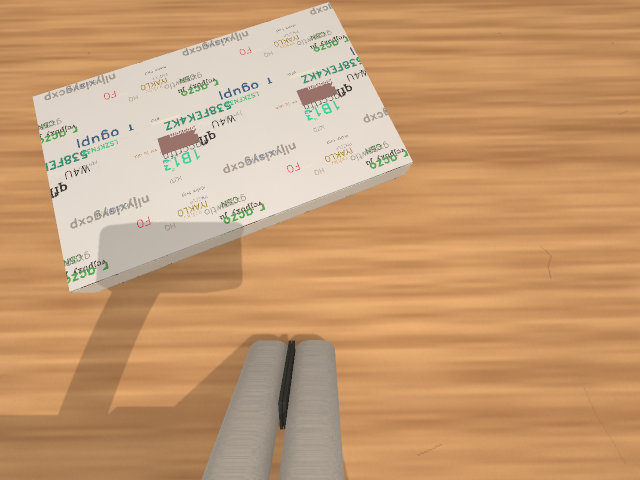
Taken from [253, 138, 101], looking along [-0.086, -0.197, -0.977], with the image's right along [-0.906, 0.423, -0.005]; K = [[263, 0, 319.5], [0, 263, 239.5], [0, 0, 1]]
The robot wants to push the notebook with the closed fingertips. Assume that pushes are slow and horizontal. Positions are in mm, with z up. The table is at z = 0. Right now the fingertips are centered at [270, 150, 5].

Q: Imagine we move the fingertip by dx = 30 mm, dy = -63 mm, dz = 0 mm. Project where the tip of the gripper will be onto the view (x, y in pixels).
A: [155, 226]

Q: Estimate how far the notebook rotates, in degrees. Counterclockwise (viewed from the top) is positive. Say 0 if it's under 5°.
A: -15
